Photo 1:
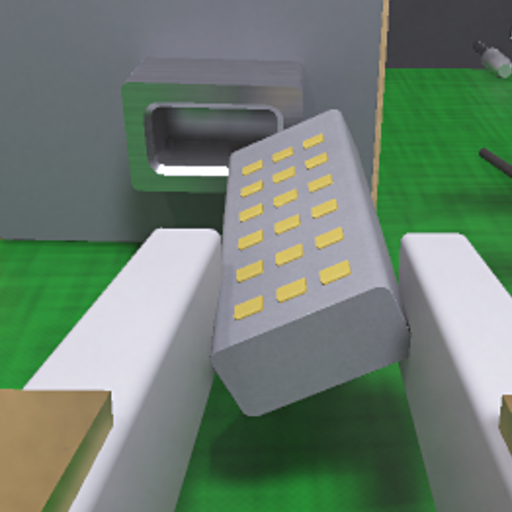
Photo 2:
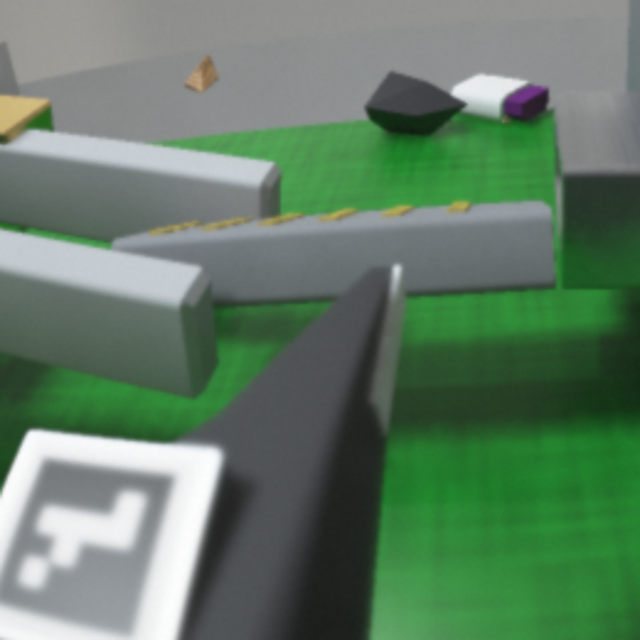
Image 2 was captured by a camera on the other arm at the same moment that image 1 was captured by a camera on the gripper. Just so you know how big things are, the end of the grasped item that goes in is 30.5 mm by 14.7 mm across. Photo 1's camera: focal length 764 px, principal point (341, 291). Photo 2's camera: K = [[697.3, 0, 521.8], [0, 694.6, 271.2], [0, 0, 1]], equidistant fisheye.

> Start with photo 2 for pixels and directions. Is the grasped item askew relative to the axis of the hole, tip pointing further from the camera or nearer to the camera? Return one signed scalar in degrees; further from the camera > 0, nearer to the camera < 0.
3

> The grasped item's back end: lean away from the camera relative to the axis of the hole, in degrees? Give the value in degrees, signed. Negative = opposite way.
-3

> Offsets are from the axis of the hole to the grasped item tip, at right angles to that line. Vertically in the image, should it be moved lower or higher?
Higher

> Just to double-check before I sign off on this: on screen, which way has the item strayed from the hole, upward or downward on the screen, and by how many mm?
Downward, 12 mm

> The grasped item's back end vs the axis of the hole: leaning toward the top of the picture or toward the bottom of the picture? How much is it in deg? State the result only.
Down, 2°

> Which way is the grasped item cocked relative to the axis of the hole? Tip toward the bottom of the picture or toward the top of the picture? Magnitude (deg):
Up, 2°

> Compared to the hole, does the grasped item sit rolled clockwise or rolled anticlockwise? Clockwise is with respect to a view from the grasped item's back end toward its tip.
Anticlockwise

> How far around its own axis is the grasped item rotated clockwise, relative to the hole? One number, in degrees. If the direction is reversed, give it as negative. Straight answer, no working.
-25

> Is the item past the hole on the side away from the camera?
No

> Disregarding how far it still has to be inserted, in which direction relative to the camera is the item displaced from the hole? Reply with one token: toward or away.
toward

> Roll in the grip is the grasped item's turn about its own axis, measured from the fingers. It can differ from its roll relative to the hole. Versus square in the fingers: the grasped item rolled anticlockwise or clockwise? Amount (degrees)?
Anticlockwise, 25°
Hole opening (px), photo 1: (214, 140)
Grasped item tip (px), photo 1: (294, 156)
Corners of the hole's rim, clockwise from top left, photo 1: (149, 108), (277, 111), (277, 171), (154, 168)
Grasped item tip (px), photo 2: (548, 241)
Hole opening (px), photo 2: (558, 183)
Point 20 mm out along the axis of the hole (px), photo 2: (467, 185)
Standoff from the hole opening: 3 mm
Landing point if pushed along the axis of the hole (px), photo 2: (562, 240)
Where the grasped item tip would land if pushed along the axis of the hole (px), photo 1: (294, 152)

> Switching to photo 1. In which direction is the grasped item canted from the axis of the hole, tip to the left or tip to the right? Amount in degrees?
Left, 4°

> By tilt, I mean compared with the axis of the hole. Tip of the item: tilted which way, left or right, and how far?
4° to the left
